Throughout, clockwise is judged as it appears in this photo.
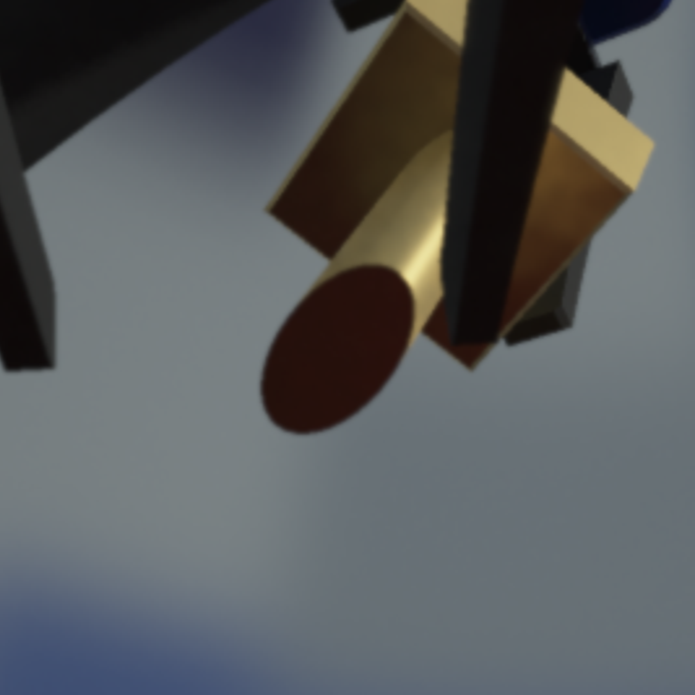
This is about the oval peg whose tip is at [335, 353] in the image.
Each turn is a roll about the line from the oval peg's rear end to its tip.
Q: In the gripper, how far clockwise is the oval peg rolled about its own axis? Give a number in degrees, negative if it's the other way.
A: -30.5
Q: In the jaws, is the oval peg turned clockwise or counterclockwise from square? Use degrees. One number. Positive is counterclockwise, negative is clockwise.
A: 30.5
